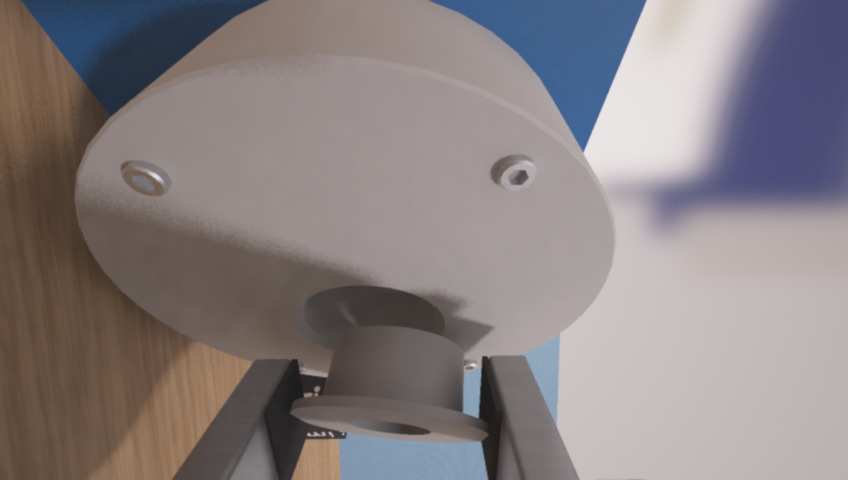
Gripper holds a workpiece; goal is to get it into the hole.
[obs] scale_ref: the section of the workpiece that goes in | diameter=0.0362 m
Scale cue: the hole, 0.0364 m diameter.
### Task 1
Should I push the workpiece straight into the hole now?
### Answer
Not yet. Swing the workpiece's tail end 5° right and 5° closer to the camera, pivoting on its leading end. Shift the workpiece 8.6 mm left and 7.6 mm closer to the camera. Then push it straight in.
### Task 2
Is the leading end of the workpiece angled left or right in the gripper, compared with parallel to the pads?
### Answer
Right
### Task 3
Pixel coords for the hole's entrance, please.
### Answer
(370, 326)
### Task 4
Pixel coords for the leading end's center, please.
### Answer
(400, 351)
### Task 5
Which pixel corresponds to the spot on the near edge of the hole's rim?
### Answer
(370, 290)
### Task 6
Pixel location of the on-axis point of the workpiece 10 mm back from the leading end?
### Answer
(395, 388)
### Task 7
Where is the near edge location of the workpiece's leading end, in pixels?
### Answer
(404, 327)
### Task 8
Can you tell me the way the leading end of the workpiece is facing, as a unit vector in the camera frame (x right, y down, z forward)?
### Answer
[0.09, -0.79, 0.60]
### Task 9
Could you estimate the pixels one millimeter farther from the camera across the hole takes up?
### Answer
1.7
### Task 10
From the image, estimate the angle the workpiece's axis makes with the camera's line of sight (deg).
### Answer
72
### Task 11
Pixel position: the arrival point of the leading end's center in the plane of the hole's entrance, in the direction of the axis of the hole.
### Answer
(400, 340)
